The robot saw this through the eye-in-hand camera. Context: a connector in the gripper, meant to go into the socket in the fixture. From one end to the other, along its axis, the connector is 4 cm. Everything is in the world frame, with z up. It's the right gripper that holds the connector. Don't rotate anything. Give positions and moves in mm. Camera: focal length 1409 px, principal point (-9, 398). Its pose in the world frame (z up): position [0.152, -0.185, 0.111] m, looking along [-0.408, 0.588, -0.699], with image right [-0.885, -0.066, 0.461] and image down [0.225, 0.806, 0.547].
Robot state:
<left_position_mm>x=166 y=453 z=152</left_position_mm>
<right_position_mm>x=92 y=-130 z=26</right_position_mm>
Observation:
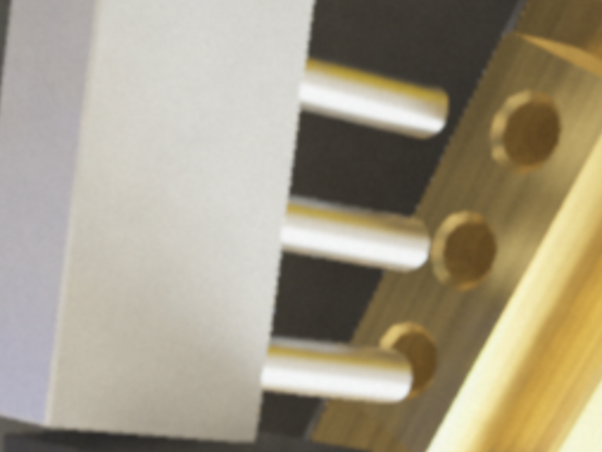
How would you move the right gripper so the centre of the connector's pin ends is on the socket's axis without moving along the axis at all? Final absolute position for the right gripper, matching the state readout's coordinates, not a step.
x=92 y=-130 z=26
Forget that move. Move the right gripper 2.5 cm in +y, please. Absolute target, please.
x=92 y=-105 z=26
